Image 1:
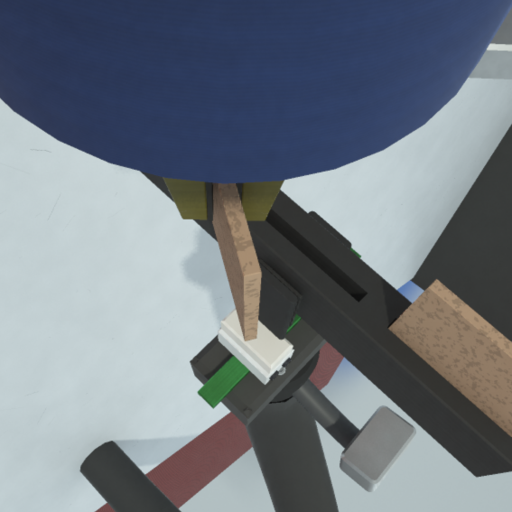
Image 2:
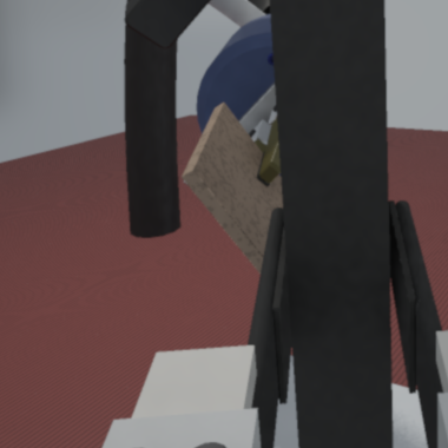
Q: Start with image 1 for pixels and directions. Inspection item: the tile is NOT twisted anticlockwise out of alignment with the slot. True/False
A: True

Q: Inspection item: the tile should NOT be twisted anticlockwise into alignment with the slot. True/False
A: False

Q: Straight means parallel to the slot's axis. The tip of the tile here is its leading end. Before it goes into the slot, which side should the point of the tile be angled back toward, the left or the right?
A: It should be angled back toward the left.

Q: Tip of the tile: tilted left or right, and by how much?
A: Right by 4°

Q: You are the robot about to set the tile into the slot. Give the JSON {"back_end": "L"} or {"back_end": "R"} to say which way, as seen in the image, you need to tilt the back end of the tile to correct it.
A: {"back_end": "R"}

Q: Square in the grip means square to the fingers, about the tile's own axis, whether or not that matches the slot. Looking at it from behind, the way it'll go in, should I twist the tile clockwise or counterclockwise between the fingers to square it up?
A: clockwise

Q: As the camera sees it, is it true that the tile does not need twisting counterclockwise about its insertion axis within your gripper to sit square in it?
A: Yes

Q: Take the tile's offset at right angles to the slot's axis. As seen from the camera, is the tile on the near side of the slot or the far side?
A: near

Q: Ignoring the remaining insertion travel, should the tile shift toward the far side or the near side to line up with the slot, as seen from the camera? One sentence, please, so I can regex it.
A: It should shift toward the far side.

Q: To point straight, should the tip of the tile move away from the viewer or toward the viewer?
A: toward

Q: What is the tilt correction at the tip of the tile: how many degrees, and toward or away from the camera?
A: 5° toward the camera

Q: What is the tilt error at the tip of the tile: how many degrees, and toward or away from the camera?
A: 5° away from the camera

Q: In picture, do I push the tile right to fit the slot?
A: Yes

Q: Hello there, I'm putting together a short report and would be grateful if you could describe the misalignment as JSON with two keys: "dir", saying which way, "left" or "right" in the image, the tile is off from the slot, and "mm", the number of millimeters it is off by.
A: {"dir": "left", "mm": 21.6}

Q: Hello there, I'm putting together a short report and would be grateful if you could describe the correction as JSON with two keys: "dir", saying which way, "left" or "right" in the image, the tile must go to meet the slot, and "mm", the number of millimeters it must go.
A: {"dir": "right", "mm": 21.6}
